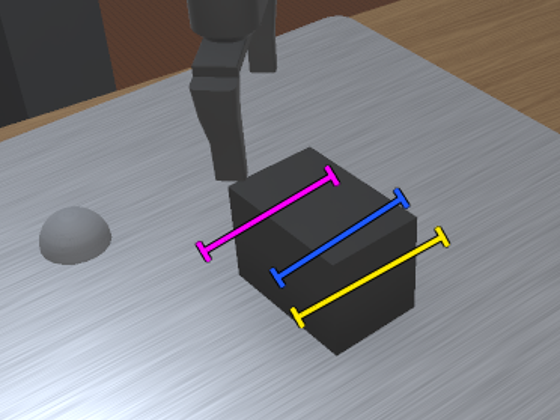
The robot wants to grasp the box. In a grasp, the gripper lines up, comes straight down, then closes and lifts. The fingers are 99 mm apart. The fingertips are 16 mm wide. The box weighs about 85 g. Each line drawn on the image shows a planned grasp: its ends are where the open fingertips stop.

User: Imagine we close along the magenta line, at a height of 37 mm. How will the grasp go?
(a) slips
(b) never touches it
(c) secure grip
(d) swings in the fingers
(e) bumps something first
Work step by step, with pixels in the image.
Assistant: Open fingertips: [203, 251] and [332, 175]
Way in: clear.
The fingers overlap it by 28 mm from their tips.
Width at the pads: 58 mm
Once gripped, the pads press on it head-on.
Weight: about 85 g
Center of mass: [322, 247], 42 mm horizontally from the middle of where it's gripped
The pads can hold that.
Answer: c
